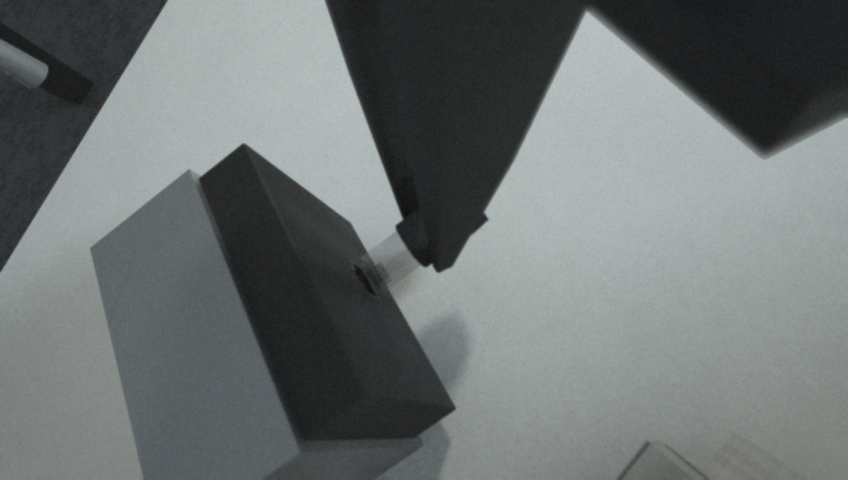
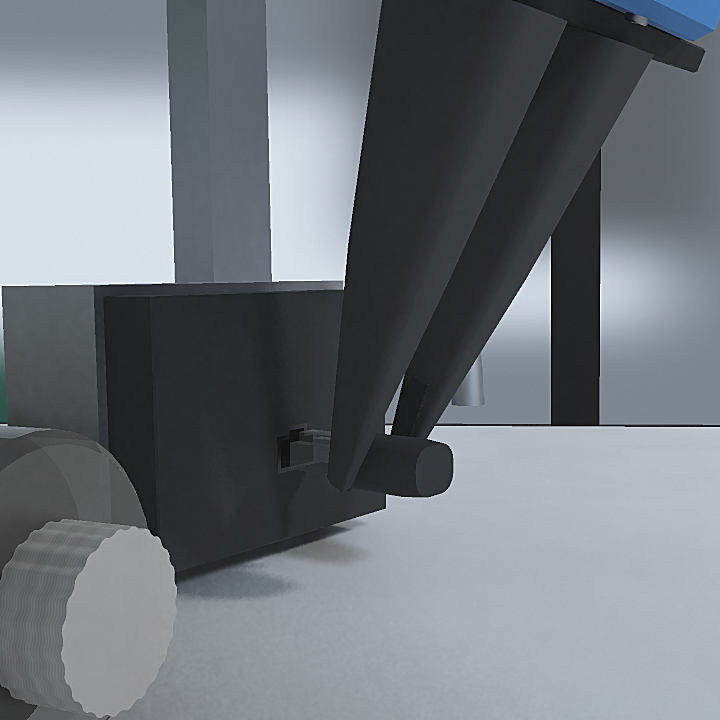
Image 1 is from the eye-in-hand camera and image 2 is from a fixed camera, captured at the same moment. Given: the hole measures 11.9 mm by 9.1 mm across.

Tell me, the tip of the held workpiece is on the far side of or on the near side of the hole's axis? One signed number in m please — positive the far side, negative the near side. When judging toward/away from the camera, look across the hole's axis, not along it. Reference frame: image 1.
0.000
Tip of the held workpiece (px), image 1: (372, 275)
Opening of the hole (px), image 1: (364, 280)
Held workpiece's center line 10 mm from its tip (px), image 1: (397, 256)
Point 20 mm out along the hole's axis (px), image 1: (415, 243)
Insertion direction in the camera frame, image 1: [-0.80, 0.59, 0.11]
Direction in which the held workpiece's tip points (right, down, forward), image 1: [-0.80, 0.59, 0.11]
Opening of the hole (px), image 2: (297, 451)
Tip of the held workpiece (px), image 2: (305, 452)
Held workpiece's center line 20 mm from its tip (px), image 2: (367, 460)
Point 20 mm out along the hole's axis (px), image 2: (357, 459)
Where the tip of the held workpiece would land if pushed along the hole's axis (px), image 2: (297, 451)
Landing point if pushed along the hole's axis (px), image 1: (364, 280)
